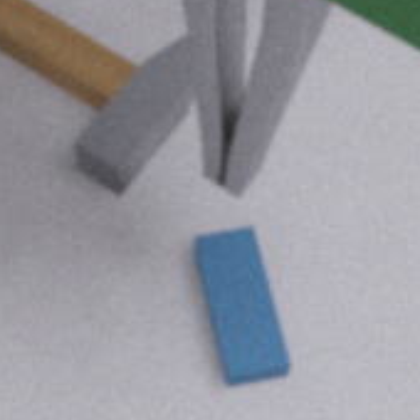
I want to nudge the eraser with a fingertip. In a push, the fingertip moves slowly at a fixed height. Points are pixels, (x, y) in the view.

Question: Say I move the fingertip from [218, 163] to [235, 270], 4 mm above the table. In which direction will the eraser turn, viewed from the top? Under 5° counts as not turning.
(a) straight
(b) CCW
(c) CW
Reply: a
